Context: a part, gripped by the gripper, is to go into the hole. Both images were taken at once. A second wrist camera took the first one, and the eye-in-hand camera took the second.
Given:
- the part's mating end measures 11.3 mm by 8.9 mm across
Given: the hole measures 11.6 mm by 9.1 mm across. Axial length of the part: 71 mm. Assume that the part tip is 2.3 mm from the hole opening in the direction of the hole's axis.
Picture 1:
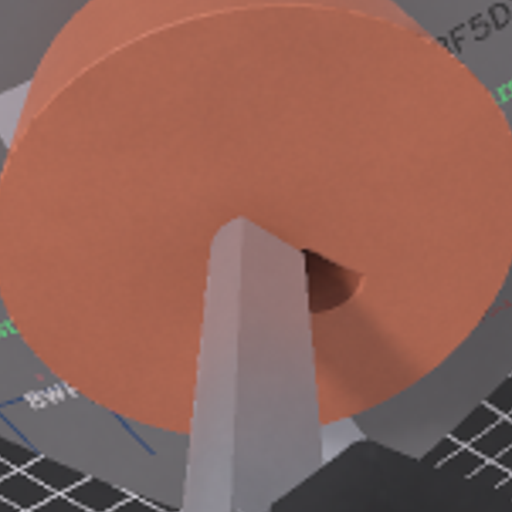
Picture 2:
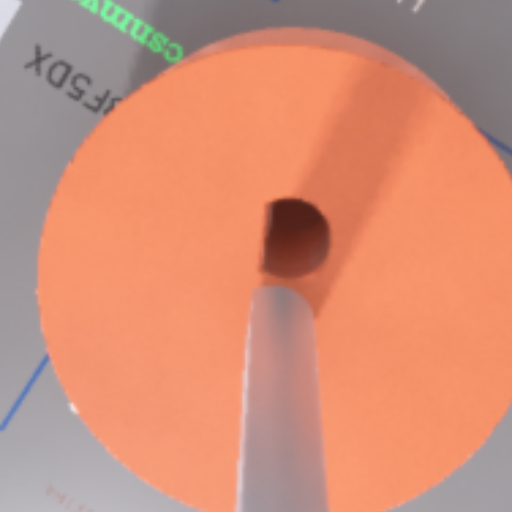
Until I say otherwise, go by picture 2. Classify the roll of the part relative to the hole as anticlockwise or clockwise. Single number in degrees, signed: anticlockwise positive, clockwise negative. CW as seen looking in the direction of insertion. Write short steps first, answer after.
Across its tip, its midline runs from (240, 319) to (305, 326)
Matched to the hole, that would run from (240, 319) to (305, 326)
So it's rolled about 0°
Answer: 0
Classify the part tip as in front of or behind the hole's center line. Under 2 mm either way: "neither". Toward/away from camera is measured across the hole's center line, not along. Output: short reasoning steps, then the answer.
Picture 2: tip at (272, 323), hole at (289, 239)
Picture 1: tip at (257, 252), hole at (319, 282)
Let g be the gap along the axis, d the offset away from picture 2's camera, and s the offset to the right in picture 2
s ≈ -0.5 mm
In picture 2 it looks 11.4 mm out along the axis: 0.3 g + 0.95 d + 0.01 s = 11.4
In picture 1 it looks -6.1 mm out along the axis: 0.62 g - 0.65 d + 0.43 s = -6.1
Solving: g = 2.3 mm, d = 11.3 mm
Answer: behind
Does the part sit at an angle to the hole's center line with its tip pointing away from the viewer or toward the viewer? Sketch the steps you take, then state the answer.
Tip at (272, 323)
30 mm back along its center line: (271, 472)
If it were straight, that would be at (255, 436)
The difference has a component of 33.8 px away from the viewer
At about 9.01 px/mm, that's 33.8 / 9.01 = 3.8 mm
Its back end leans asin(3.8 / 30) = 7° that way, so its tip points toward the viewer
Answer: toward
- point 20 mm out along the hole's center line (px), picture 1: (357, 380)
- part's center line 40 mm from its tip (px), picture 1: (255, 499)
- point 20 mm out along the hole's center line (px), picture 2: (281, 291)
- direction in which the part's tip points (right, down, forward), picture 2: [0.00, -0.27, 0.96]
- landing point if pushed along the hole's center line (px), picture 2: (273, 316)
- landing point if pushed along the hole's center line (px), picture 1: (254, 242)
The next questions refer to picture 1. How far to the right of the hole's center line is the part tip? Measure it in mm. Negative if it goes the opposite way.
-6.2
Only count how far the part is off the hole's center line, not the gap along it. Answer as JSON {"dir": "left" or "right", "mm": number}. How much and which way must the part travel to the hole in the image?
{"dir": "right", "mm": 6.2}
